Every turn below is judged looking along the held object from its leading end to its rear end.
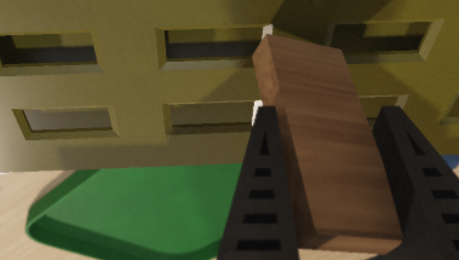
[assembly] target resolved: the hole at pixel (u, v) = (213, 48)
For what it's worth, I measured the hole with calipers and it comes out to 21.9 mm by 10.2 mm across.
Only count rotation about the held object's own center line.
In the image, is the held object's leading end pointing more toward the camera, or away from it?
away
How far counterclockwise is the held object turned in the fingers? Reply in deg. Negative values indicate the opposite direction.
21
